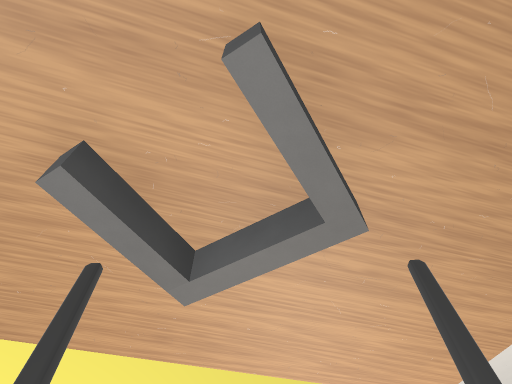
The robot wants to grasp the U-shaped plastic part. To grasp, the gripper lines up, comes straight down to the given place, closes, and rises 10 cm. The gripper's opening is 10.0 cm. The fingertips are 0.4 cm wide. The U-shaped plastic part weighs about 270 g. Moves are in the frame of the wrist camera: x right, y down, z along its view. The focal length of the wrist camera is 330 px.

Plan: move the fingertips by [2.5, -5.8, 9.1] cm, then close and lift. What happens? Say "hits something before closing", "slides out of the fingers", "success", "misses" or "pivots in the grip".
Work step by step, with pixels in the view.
Open fingertips: [214, 135] and [380, 134]
Their height above the table: 1.9 cm
Way in: clear.
The fingers overlap it by 1.5 cm from their tips.
Width at the pads: 2.7 cm
Once gripped, the pads press on it about 30° from head-on.
Weight: about 270 g
Center of mass: [228, 209], 7.5 cm horizontally from the middle of where it's gripped
That's more twist than the pads can resist.
Answer: pivots in the grip

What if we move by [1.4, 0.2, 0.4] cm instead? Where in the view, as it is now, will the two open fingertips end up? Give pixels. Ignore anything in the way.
[147, 268] and [443, 265]
